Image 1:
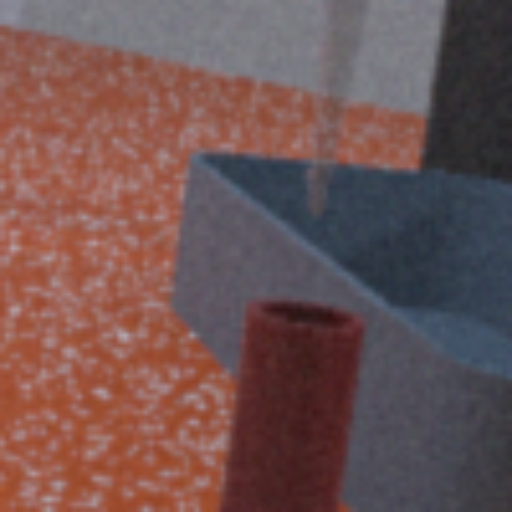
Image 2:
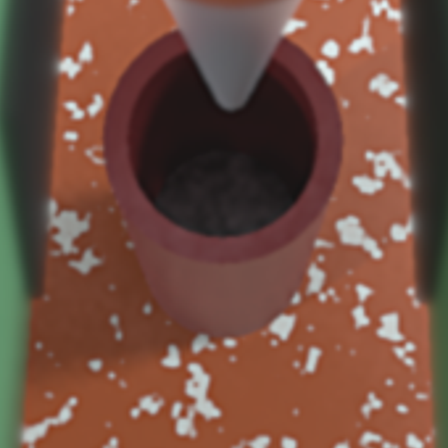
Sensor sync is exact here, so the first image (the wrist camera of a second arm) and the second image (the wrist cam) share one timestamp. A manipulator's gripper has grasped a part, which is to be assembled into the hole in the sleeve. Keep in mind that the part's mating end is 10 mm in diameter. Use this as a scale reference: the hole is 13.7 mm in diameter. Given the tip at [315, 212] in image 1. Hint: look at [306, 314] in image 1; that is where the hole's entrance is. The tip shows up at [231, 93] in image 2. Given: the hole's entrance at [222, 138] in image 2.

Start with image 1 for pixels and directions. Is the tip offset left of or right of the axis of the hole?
Left
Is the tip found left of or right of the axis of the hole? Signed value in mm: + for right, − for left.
-0.8
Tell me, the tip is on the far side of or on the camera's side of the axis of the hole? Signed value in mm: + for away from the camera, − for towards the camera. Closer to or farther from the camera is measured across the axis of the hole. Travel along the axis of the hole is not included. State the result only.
-0.3
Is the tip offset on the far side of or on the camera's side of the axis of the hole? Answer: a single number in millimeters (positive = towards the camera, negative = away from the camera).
0.3
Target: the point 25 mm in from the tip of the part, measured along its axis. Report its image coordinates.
[340, 36]
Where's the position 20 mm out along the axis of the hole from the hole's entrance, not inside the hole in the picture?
[326, 176]
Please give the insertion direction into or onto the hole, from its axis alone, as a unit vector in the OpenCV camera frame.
[-0.14, 0.98, 0.14]
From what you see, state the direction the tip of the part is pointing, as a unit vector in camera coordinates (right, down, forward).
[-0.14, 0.98, 0.14]
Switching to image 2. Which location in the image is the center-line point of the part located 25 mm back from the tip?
[232, 10]
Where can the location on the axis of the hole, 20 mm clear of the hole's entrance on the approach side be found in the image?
[222, 87]
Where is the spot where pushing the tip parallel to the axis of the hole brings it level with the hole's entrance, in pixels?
[231, 130]
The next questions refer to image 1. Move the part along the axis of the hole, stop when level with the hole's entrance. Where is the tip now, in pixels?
[301, 313]
